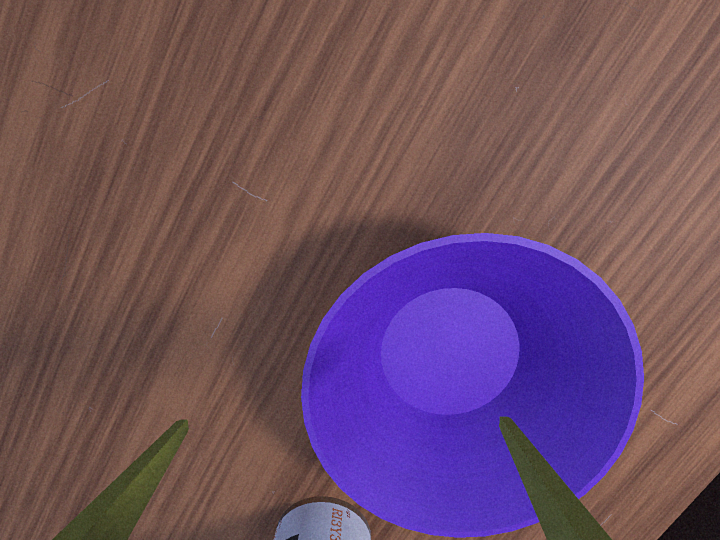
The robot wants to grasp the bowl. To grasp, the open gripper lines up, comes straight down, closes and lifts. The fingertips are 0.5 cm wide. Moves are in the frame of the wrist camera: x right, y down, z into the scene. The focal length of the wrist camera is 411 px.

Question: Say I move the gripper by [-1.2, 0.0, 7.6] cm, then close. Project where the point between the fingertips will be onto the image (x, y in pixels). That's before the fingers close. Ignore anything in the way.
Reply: [325, 369]

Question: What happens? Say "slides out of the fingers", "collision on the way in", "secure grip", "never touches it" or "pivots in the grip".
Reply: pivots in the grip

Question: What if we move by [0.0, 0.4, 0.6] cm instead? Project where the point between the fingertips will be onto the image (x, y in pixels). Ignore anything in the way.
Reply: [343, 427]

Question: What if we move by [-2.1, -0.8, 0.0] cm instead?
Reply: [281, 400]

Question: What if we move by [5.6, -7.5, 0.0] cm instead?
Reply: [506, 204]

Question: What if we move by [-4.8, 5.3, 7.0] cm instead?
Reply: [254, 476]

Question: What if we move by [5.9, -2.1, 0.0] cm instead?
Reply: [515, 360]

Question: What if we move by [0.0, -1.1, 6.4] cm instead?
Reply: [347, 352]

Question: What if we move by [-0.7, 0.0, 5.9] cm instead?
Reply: [334, 377]

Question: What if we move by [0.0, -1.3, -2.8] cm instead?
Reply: [338, 414]
